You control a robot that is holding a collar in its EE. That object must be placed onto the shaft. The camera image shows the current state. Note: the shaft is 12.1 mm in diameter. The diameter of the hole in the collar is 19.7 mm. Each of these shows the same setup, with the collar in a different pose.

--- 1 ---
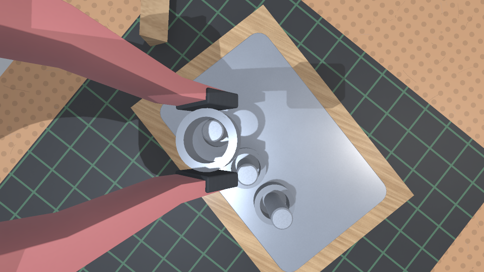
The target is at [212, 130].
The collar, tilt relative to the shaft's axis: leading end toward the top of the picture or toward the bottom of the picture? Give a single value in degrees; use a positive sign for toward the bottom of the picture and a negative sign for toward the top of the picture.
+1
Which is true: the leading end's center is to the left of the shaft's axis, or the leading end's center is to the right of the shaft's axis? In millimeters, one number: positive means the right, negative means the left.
+2
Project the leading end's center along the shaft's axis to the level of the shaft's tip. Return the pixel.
[216, 139]
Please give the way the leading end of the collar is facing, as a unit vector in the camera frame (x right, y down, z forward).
[0.16, 0.02, 0.99]

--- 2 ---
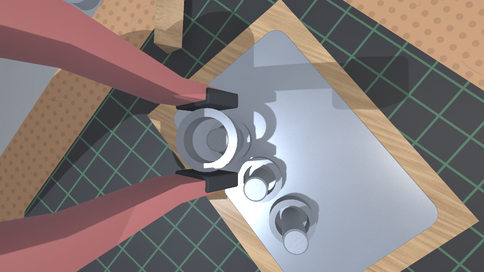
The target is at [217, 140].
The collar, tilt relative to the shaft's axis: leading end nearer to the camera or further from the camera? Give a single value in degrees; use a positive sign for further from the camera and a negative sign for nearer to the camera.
0
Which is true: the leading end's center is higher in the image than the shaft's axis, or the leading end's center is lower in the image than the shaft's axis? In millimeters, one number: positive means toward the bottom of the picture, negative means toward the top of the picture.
0
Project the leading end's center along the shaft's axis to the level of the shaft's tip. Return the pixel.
[217, 140]
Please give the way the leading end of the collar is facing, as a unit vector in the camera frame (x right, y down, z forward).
[0.16, 0.02, 0.99]

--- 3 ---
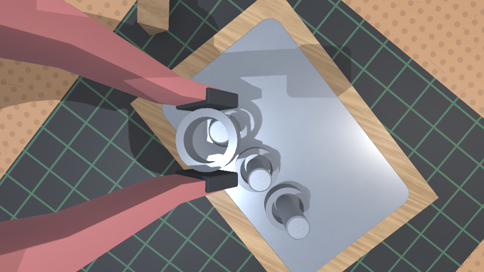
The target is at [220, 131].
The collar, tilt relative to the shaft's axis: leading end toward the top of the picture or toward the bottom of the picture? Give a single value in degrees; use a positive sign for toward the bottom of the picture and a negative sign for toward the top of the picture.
+3
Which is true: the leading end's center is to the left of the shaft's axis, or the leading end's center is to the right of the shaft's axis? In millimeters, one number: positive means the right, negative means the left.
-3
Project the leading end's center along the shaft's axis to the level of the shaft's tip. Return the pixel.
[213, 139]
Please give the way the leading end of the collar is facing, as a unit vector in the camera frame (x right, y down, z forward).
[0.16, 0.02, 0.99]

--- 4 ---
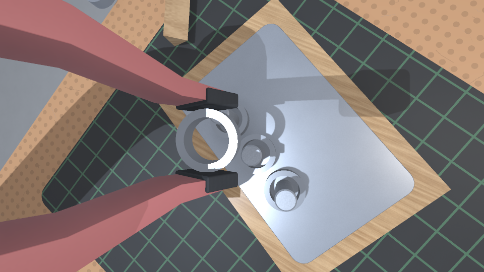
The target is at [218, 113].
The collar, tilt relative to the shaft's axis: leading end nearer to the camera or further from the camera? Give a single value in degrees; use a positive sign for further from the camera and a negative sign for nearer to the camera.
+3
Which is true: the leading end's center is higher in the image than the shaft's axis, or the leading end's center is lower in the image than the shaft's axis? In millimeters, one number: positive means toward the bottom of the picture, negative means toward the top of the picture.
+13
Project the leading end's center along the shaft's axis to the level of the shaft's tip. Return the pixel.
[225, 140]
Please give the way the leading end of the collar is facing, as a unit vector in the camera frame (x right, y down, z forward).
[0.14, -0.05, 0.99]

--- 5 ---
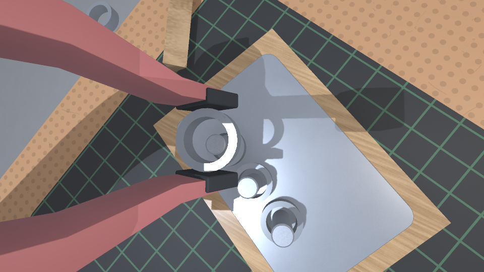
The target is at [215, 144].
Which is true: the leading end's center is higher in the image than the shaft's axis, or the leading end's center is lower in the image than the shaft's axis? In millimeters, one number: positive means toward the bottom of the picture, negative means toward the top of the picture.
-2
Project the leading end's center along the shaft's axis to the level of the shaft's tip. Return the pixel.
[224, 144]
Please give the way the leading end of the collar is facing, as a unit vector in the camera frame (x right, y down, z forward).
[0.16, 0.02, 0.99]

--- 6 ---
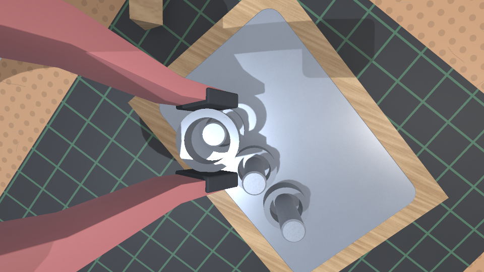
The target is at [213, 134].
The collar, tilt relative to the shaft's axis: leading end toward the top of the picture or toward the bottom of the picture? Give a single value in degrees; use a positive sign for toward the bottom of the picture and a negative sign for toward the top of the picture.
+3
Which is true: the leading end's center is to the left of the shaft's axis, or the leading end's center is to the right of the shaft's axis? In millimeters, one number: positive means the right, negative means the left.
0
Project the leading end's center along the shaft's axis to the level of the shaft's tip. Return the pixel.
[213, 138]
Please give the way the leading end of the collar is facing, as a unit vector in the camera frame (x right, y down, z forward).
[0.08, -0.05, 1.00]

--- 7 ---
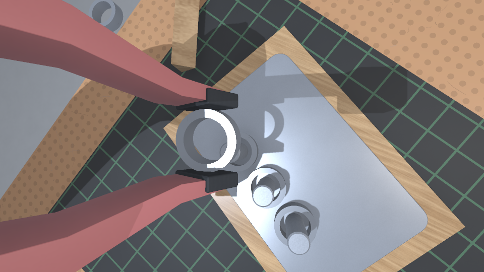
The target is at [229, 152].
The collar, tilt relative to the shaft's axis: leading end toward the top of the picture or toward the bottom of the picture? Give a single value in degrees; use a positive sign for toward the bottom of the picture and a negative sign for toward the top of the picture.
-7
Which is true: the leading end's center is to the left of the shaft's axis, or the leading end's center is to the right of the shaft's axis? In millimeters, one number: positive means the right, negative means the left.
-2
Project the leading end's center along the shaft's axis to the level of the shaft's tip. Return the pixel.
[225, 140]
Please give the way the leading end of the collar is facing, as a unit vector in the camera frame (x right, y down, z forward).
[0.20, -0.07, 0.98]

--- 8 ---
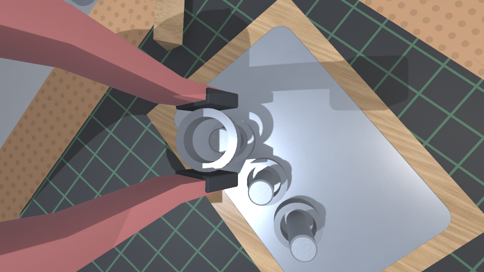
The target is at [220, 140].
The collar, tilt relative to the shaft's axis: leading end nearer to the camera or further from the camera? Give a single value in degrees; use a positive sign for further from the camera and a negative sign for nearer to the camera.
0
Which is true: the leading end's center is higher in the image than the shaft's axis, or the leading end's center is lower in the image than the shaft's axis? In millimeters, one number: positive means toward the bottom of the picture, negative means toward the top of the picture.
0
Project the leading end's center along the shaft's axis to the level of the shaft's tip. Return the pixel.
[214, 140]
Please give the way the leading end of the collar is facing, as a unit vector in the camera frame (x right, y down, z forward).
[0.16, 0.02, 0.99]
